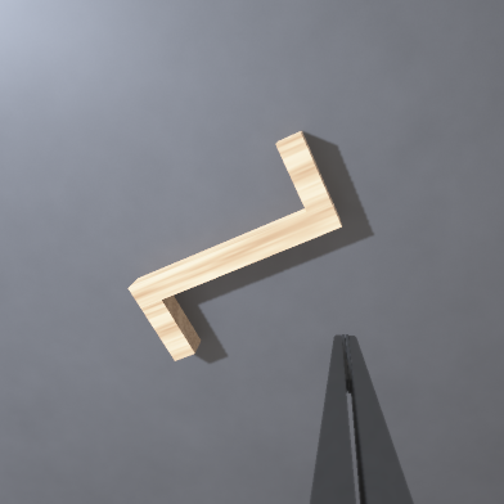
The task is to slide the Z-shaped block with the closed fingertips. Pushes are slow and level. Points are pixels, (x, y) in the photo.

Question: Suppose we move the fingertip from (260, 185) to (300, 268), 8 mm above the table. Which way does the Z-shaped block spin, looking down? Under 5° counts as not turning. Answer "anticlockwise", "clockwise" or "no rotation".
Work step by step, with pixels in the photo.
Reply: In the photo, it goes mostly down.
The center of mass is at (233, 254).
The push's line passes right of the center of mass.
Pushing down, right of the center of mass, turns it clockwise.
Answer: clockwise
